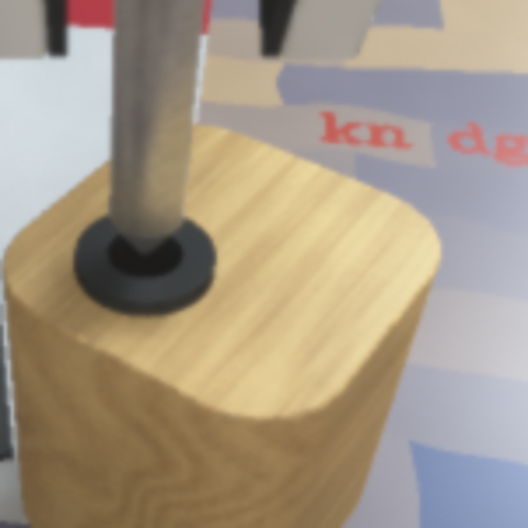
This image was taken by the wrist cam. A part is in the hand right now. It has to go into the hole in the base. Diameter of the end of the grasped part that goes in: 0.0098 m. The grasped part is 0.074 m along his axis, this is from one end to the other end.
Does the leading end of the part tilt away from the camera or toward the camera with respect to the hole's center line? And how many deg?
1° away
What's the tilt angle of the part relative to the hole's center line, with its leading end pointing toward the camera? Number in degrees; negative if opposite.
-1
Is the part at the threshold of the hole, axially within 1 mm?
Yes
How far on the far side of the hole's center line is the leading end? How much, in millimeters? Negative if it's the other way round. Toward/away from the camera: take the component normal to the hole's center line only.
1
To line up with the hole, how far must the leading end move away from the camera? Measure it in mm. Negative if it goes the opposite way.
-1
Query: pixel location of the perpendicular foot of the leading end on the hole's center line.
(145, 251)
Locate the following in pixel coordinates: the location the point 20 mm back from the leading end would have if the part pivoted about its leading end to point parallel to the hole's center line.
(151, 120)
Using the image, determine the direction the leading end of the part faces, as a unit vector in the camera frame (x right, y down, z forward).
[0.01, 0.68, 0.74]
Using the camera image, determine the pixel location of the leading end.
(144, 247)
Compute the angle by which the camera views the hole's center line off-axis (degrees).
49
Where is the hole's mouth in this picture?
(145, 252)
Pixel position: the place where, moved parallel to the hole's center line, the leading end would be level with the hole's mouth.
(144, 248)
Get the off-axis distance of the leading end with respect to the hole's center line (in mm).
1
